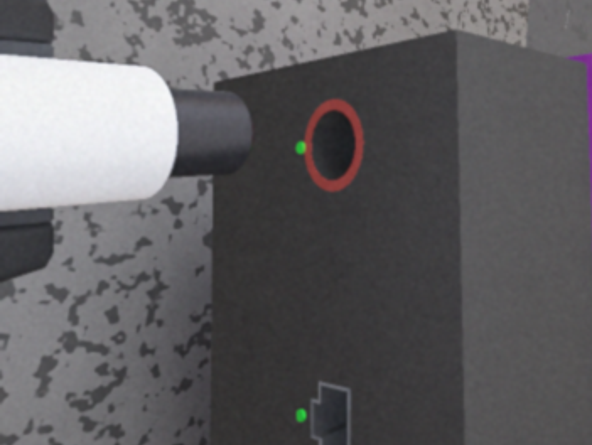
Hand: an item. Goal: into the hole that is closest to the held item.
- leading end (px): (237, 133)
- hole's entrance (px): (332, 145)
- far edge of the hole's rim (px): (310, 144)
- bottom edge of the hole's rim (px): (330, 180)
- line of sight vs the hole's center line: 53°
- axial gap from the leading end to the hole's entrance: 19.6 mm
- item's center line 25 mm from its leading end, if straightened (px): (33, 123)
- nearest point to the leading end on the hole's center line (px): (225, 141)
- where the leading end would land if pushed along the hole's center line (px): (344, 138)
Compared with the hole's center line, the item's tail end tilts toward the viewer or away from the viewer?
toward
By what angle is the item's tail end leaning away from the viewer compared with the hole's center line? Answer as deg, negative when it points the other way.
-4
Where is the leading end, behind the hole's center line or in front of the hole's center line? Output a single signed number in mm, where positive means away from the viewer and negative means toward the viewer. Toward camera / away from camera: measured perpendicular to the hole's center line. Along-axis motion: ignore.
-3.2
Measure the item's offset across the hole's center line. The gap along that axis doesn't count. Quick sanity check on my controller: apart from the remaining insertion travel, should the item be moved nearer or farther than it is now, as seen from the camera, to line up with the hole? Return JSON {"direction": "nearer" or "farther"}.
{"direction": "farther"}
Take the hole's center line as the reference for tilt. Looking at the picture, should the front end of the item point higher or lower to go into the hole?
lower
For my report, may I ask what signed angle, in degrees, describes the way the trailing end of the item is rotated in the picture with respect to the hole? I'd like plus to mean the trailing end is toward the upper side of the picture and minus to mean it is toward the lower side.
-3°
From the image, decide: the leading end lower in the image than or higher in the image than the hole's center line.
higher
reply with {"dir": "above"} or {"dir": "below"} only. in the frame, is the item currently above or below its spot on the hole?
{"dir": "above"}
